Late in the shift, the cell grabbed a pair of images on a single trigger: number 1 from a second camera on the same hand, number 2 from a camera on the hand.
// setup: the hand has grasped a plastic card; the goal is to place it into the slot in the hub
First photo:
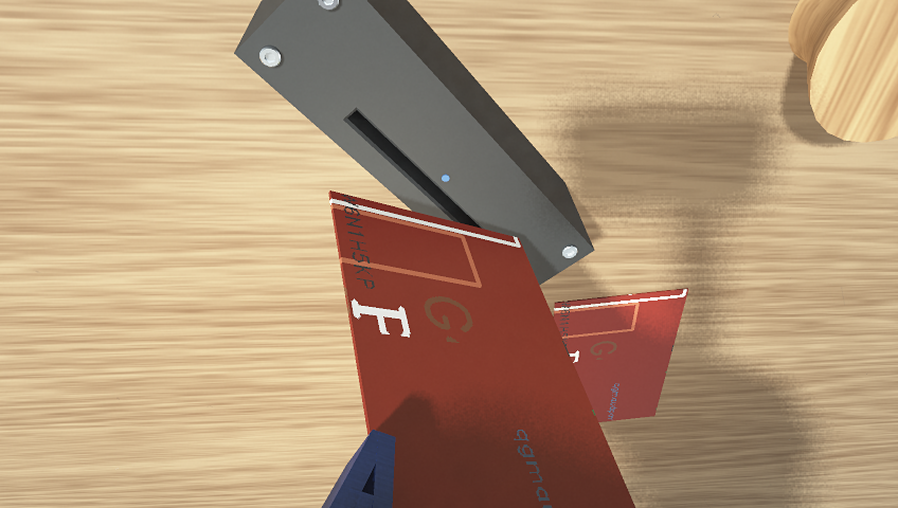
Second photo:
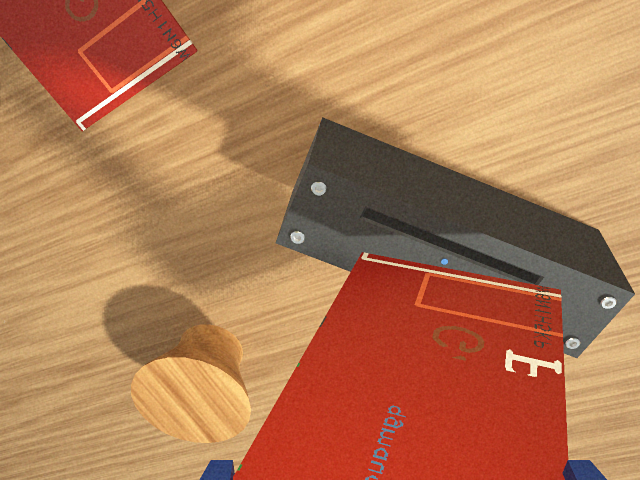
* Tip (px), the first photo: (432, 217)
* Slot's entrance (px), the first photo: (430, 189)
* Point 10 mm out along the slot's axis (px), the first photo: (433, 211)
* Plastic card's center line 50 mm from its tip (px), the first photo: (490, 399)
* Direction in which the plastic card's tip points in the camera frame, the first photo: [-0.24, -0.74, 0.63]
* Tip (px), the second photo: (456, 270)
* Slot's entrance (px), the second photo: (452, 248)
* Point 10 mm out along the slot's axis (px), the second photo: (455, 267)
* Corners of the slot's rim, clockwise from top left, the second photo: (366, 209), (541, 277), (535, 285), (362, 217)
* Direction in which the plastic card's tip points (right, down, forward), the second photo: [0.33, -0.44, 0.84]
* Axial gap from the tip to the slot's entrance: 12 mm
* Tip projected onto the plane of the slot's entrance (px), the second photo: (452, 247)
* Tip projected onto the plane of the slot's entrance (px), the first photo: (429, 190)
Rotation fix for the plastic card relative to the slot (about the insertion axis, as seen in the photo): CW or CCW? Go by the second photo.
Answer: CW
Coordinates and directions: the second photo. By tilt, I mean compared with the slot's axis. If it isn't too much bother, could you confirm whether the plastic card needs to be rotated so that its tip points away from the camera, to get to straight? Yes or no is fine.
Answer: No
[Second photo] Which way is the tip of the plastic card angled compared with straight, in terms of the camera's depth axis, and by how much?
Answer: Away from the camera, 7°
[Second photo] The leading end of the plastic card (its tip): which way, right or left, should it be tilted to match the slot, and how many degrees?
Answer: Left, 11°
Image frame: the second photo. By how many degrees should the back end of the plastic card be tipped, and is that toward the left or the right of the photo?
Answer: 11°, toward the right.
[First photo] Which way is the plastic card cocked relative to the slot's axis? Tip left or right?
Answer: Left
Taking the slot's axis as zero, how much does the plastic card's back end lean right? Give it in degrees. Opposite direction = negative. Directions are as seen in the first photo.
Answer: 8
